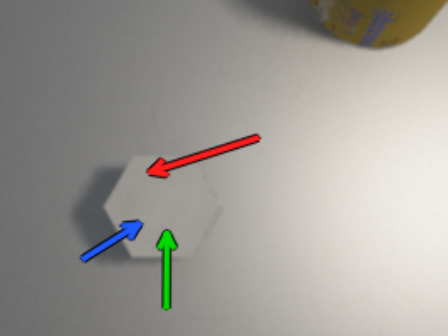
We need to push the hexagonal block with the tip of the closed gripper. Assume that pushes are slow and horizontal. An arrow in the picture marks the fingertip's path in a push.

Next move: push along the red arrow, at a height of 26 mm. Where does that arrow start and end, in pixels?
From [257, 138] to [150, 171]

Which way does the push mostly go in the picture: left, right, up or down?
left

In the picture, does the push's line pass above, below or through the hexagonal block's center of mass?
Above it

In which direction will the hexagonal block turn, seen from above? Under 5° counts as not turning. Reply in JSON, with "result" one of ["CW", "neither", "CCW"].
{"result": "CCW"}
